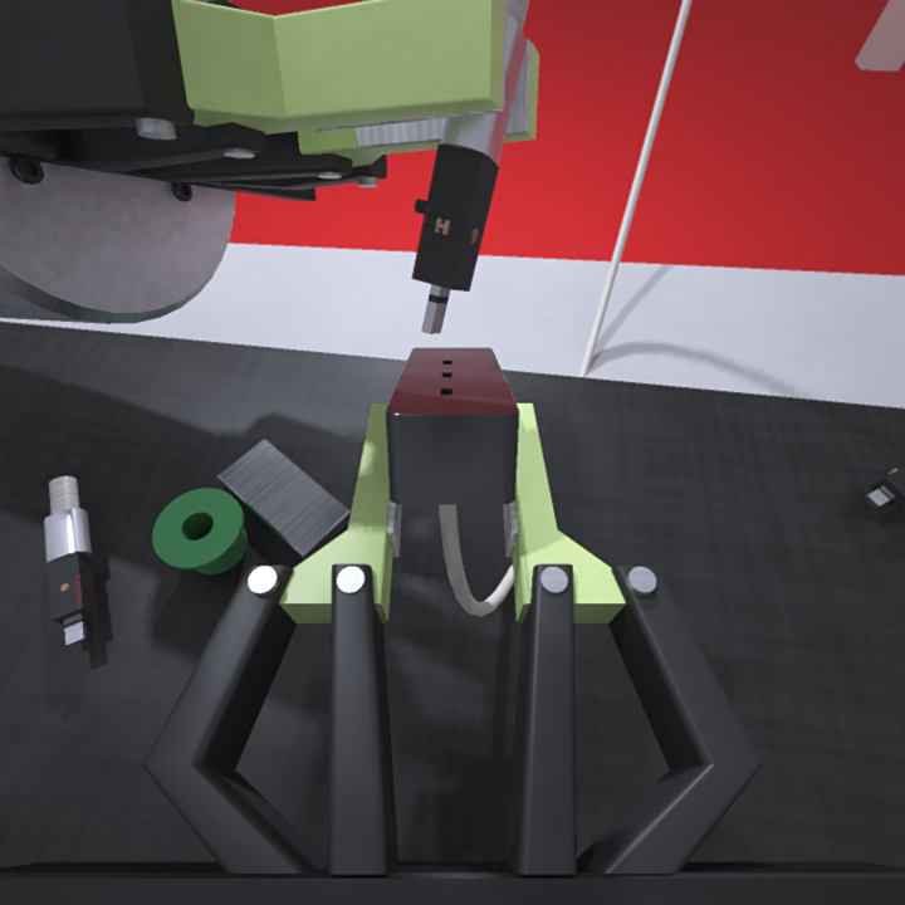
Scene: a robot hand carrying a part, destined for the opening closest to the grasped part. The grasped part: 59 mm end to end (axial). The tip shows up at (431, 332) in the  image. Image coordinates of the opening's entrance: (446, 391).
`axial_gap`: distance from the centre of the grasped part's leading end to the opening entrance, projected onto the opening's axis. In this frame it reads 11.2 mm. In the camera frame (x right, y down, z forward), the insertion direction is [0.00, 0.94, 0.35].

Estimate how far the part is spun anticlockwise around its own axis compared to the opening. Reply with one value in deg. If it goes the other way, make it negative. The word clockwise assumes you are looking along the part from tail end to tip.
-21
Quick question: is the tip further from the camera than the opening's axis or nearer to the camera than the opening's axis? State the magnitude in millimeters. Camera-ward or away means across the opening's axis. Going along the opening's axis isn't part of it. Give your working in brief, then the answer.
Tip at (431, 332), opening at (446, 391)
Gap along the axis ≈ 11.2 mm
Pushed straight in, it lands at (432, 395)
Its miss has a component of 3.8 px nearer to the camera
Scale that way ≈ 1.34 px/mm
Offset = 3.8 / 1.34 = 2.8 mm
So: 2.8 mm nearer
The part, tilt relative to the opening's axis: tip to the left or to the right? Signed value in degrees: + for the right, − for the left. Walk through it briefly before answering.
Tip at (431, 332)
30 mm back along its center line: (473, 138)
If it were straight, that would be at (428, 132)
The difference has a component of 45.5 px to the right
At about 6.53 px/mm, that's 45.5 / 6.53 = 7.0 mm
Its tail end leans asin(7.0 / 30) = 13° that way, so its tip points to the left
So: -13
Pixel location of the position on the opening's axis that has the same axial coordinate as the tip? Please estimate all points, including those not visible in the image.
(445, 330)
